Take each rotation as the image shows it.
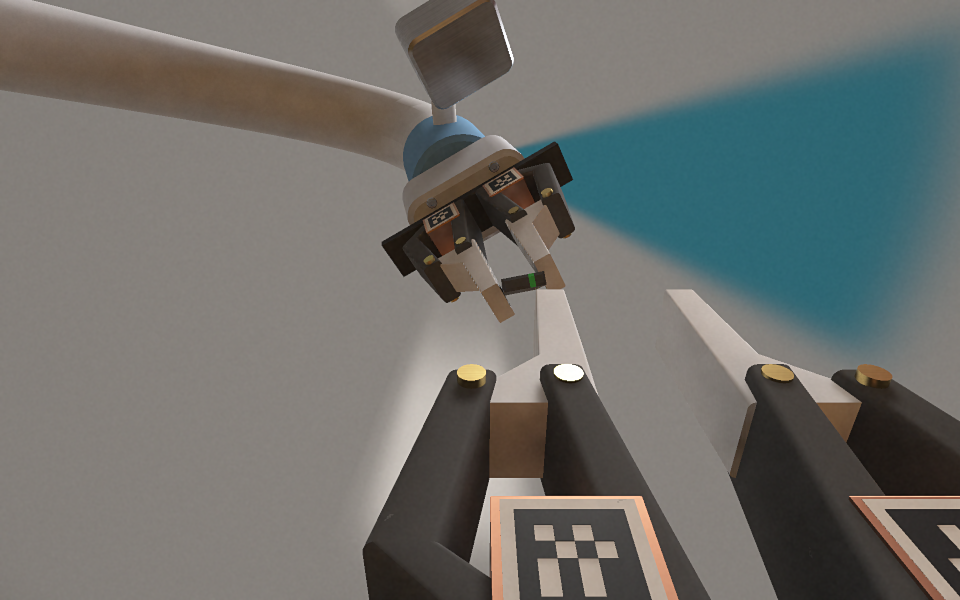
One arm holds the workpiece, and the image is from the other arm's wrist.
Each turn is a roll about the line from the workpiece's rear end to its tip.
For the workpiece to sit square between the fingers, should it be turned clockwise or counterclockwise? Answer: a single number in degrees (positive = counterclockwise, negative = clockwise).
19
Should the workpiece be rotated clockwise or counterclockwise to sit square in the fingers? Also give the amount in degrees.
Counterclockwise, 19°
